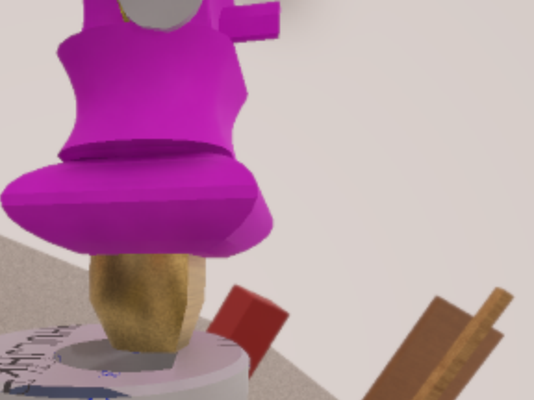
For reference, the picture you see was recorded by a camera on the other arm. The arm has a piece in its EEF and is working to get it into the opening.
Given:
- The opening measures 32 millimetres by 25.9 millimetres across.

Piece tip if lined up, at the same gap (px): (129, 347)
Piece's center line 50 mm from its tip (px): (161, 92)
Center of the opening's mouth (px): (129, 352)
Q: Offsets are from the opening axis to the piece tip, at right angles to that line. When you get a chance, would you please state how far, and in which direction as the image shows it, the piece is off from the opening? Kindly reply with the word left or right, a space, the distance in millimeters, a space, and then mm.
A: right 5.7 mm
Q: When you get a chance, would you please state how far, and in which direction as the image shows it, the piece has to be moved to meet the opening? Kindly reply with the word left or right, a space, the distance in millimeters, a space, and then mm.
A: left 5.7 mm
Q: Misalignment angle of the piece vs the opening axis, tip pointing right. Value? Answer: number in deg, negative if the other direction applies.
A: -1
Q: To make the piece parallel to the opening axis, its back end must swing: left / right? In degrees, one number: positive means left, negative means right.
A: 1
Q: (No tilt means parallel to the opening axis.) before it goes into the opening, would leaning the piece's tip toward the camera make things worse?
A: yes
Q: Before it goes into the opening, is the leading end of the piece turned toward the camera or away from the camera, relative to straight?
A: toward
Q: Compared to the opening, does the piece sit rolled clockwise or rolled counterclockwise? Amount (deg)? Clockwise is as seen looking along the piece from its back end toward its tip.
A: Clockwise, 6°
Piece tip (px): (156, 347)
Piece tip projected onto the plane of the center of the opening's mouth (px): (156, 353)
